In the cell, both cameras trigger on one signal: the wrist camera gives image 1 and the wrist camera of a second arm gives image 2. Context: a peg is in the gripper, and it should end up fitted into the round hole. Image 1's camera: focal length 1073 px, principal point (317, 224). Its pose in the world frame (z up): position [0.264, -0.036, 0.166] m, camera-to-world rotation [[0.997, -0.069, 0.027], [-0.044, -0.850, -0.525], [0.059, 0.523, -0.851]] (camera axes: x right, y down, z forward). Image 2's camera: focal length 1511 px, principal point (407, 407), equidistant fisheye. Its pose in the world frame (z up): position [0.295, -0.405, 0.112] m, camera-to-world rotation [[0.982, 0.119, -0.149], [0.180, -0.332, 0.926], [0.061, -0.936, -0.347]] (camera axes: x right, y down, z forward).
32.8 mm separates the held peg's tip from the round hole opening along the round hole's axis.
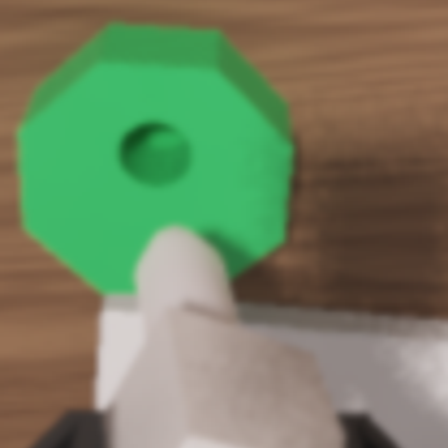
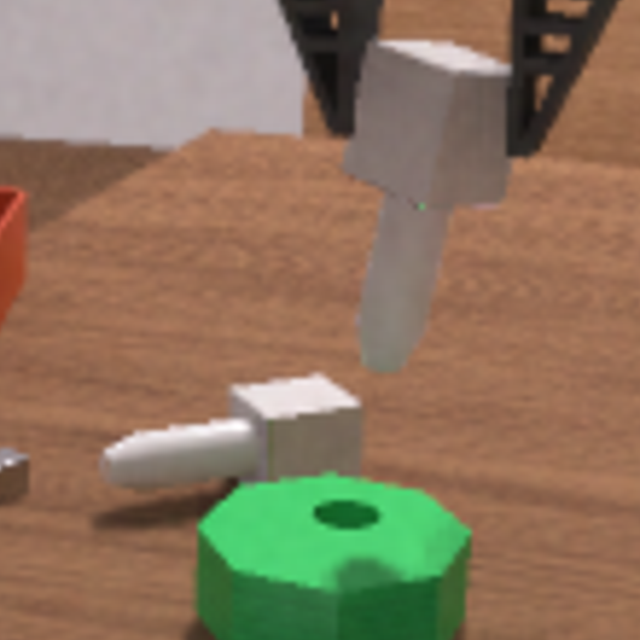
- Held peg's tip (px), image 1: (174, 247)
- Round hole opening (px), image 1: (155, 155)
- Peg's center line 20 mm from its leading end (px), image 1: (189, 318)
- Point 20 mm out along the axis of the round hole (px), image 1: (147, 208)
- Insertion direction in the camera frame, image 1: [-0.06, -0.52, 0.85]
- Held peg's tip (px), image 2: (381, 365)
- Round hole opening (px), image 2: (346, 514)
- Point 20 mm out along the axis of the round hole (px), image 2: (351, 422)
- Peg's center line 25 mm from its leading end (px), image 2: (408, 244)
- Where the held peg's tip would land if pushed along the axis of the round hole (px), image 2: (372, 518)
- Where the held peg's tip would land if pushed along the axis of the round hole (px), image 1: (184, 154)
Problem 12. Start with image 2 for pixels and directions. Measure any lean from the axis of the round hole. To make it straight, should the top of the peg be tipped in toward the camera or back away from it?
It should be tipped 2 degrees back away from the camera.
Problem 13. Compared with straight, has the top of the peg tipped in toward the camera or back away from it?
It has tipped 2 degrees in toward the camera.
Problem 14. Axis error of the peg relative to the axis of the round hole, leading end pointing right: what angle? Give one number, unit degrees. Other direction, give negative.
-9
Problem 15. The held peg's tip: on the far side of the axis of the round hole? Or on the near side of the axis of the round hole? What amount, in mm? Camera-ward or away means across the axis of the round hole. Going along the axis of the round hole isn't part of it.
1 mm to the near side
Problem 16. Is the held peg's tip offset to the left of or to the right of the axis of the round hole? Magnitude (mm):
5 mm right
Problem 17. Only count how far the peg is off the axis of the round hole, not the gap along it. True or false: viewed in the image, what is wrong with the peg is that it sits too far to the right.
True
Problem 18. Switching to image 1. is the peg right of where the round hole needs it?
yes
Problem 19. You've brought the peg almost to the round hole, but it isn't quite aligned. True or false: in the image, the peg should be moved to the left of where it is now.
True
